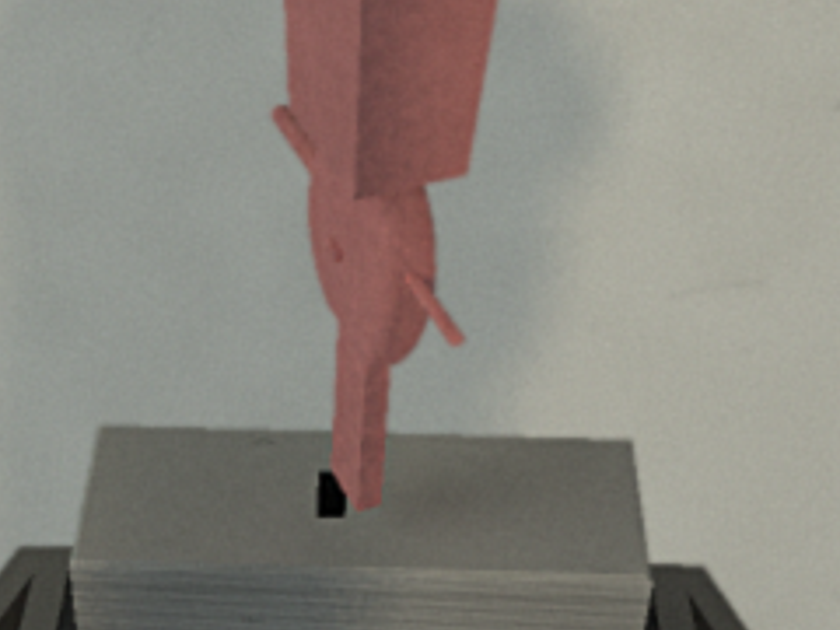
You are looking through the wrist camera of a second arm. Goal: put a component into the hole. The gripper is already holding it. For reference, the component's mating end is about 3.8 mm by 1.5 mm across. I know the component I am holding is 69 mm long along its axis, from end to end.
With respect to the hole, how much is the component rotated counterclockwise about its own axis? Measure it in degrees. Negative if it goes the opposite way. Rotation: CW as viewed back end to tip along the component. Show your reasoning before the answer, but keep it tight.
Across its tip, its midline runs from [343, 491] to [367, 484]
Matched to the hole, that would run from [342, 487] to [368, 488]
So it's rolled about 25° counterclockwise
Final answer: +25

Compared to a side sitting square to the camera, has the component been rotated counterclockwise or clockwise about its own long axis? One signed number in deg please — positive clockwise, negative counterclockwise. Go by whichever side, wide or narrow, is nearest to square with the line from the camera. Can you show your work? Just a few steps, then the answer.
Across its tip, its midline runs from [343, 491] to [367, 484]
Square to the camera, that would run from [342, 487] to [368, 488]
So it's rolled about 26° counterclockwise
Final answer: -26

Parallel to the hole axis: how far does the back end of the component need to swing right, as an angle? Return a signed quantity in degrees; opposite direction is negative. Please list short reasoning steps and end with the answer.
Tip at [355, 488]
20 mm back along its center line: [372, 202]
If it were straight, that would be at [362, 197]
The difference has a component of 10.2 px right
At about 20.23 px/mm, that's 10.2 / 20.23 = 0.5 mm
Its back end leans asin(0.5 / 20) = 1° that way, so its tip points left
Final answer: -1

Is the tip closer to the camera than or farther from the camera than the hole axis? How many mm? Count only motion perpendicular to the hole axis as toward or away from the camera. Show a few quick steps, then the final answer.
Tip at [355, 488], hole at [331, 494]
Gap along the axis ≈ 2.7 mm
Pushed straight in, it lands at [354, 521]
Its miss has a component of 26.9 px closer to the camera
Scale that way ≈ 12.05 px/mm
Offset = 26.9 / 12.05 = 2.2 mm
Final answer: closer, 2.2 mm

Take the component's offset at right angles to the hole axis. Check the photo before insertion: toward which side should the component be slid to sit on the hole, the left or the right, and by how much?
The left, 1.4 mm

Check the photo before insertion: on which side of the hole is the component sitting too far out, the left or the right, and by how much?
The right, 1.4 mm

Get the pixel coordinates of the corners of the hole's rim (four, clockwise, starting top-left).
[318, 470], [347, 471], [345, 518], [315, 517]

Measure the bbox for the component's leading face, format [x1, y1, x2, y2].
[330, 463, 380, 513]

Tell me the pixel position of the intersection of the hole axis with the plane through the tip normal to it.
[332, 460]
